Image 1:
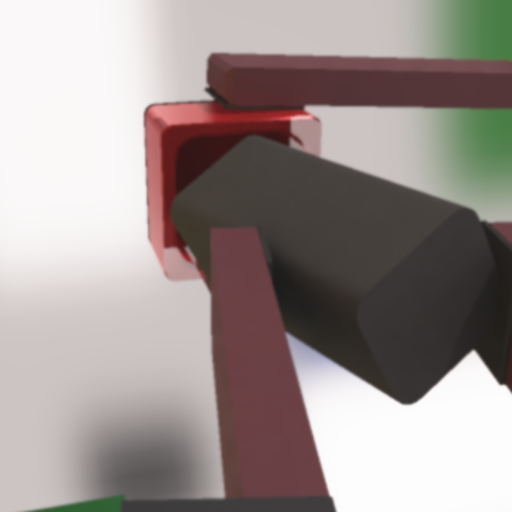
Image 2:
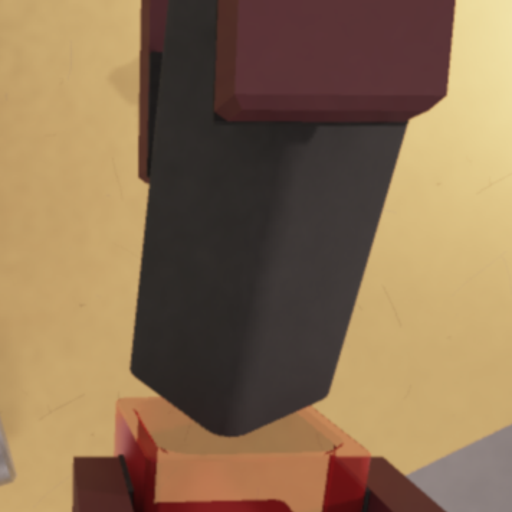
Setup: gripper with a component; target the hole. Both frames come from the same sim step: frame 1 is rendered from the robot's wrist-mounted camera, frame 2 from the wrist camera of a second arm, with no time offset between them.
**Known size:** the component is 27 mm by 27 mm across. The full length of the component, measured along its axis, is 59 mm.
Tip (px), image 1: [238, 214]
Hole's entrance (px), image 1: [242, 201]
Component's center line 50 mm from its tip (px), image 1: [397, 291]
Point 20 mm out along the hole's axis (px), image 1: [266, 229]
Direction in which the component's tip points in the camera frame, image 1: [-0.49, -0.35, 0.80]
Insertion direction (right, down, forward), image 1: [-0.18, -0.40, 0.90]
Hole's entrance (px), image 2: [232, 423]
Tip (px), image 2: [228, 378]
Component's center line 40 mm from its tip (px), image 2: [274, 140]
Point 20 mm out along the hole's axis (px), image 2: [243, 307]
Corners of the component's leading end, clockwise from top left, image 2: [119, 365], [230, 324], [340, 392], [224, 443]
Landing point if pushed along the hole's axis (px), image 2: [224, 418]
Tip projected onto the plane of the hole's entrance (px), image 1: [230, 204]

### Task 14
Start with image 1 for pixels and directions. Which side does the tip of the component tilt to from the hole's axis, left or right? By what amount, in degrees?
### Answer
Left, 19°

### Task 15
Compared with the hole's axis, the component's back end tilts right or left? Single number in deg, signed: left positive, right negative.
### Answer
-19

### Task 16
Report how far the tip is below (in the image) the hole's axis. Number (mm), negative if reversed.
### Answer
1

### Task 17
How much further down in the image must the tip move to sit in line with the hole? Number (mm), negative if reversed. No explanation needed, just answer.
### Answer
-1

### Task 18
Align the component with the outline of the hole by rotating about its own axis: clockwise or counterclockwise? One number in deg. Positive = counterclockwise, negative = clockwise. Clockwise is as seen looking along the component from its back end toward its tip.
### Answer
-30

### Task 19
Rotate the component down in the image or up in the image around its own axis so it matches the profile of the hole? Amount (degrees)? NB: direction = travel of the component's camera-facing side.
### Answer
Up, 30°

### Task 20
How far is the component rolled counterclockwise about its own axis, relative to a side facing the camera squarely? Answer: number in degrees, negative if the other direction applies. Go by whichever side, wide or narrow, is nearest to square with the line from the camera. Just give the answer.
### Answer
-29

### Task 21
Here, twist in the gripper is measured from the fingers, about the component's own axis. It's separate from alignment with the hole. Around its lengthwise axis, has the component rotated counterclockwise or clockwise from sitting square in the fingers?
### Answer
Counterclockwise

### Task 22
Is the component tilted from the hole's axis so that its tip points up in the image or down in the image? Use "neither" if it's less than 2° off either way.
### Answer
neither
